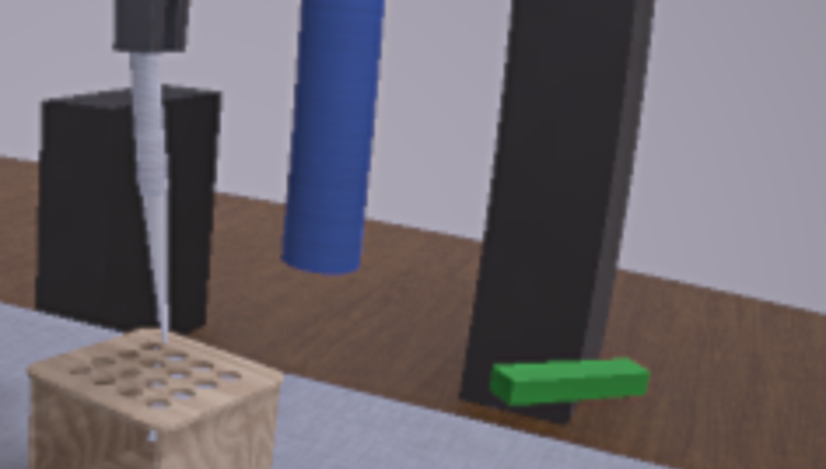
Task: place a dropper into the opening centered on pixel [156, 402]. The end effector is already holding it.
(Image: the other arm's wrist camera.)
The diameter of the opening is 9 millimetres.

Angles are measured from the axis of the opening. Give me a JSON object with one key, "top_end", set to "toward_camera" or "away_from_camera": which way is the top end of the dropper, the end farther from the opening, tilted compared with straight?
{"top_end": "away_from_camera"}
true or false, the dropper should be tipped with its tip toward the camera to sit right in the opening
false
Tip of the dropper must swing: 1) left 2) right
1
